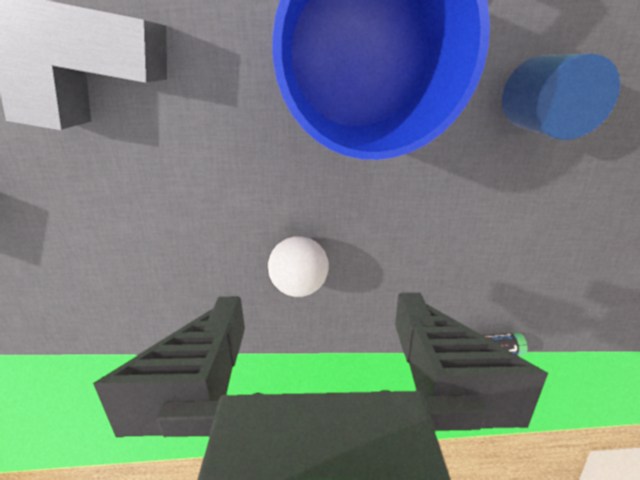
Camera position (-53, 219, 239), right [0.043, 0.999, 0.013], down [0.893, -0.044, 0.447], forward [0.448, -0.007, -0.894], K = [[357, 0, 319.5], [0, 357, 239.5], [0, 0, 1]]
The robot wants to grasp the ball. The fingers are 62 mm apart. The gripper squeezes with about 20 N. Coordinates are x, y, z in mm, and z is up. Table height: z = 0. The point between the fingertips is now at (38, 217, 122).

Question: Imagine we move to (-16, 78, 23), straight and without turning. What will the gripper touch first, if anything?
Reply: Nothing

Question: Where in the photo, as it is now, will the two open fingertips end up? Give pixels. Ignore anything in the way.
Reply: (25, 143) and (131, 141)

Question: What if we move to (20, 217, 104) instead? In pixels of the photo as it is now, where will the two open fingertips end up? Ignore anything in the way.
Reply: (245, 251) and (389, 248)

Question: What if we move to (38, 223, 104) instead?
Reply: (263, 286) and (400, 283)

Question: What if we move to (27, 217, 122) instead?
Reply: (239, 289) and (397, 285)

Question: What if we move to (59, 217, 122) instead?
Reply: (250, 352) and (393, 348)
